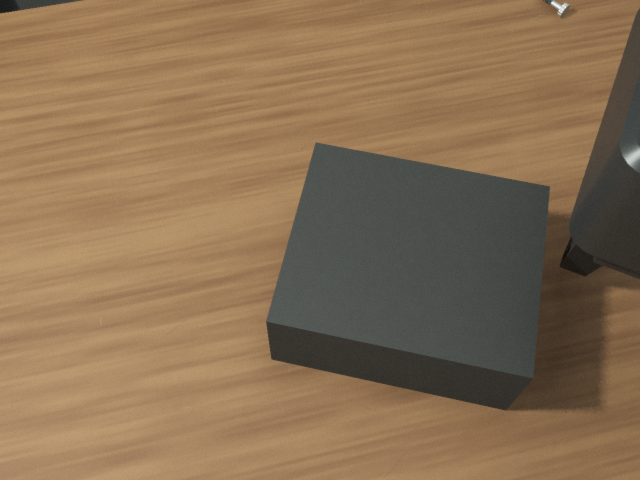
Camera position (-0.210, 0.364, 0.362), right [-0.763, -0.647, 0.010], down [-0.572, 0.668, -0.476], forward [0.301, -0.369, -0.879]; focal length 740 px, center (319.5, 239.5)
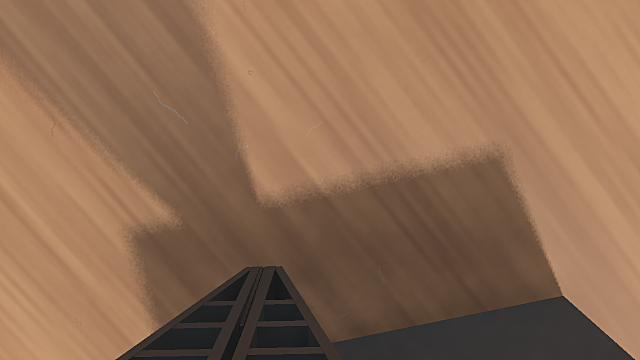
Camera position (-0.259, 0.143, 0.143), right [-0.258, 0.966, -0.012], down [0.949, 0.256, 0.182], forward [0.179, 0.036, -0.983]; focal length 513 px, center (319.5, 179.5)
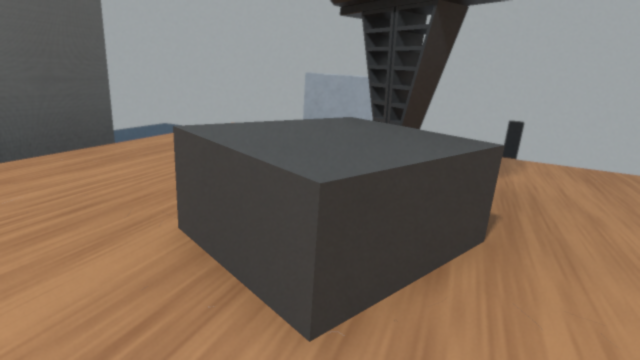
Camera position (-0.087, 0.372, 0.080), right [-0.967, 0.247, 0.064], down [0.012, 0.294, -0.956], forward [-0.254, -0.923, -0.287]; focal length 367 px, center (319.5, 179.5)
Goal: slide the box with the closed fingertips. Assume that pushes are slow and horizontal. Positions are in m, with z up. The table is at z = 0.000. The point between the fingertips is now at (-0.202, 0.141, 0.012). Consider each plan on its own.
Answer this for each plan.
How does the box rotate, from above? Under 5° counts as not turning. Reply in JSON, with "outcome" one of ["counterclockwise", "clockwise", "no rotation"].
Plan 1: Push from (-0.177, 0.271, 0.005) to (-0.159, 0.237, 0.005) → {"outcome": "no rotation"}
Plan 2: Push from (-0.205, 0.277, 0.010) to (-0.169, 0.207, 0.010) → {"outcome": "counterclockwise"}
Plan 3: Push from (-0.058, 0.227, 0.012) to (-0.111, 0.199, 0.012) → {"outcome": "clockwise"}
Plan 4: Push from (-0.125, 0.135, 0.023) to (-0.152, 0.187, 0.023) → {"outcome": "clockwise"}
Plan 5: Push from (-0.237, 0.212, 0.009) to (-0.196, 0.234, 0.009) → {"outcome": "clockwise"}
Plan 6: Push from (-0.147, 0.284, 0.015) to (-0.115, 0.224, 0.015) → {"outcome": "clockwise"}
